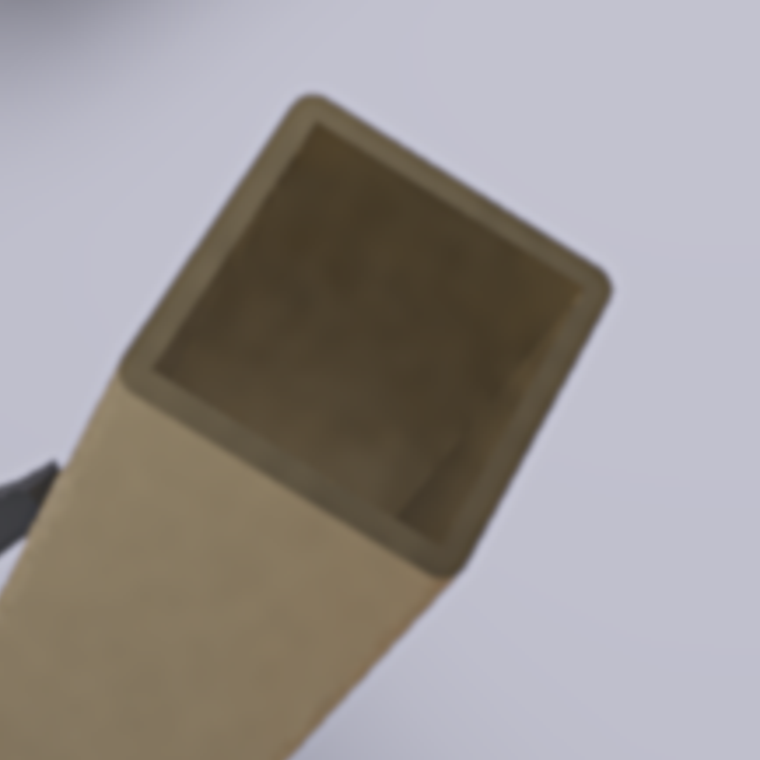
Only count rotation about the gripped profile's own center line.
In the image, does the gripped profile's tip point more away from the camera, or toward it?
Toward

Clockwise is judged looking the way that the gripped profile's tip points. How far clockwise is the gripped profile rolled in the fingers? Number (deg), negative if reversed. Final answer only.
20
